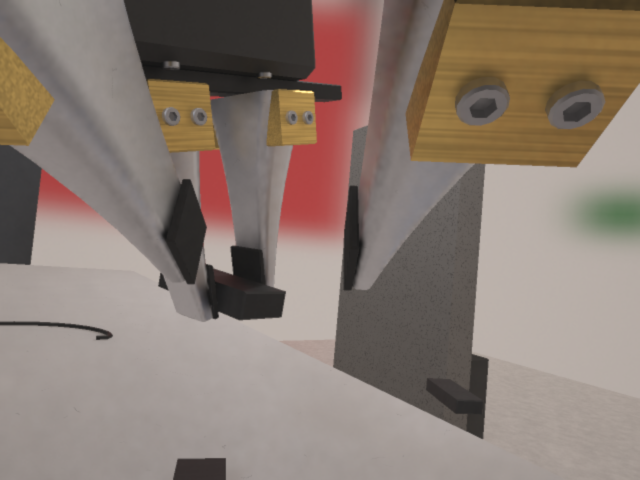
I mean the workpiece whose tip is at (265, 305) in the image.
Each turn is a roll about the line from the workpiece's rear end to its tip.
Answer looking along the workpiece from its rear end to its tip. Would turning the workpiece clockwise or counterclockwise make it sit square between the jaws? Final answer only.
clockwise

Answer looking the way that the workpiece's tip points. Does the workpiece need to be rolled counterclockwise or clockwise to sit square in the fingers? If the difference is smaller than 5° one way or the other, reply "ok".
clockwise

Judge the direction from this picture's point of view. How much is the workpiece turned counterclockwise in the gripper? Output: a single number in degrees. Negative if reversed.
-16.9
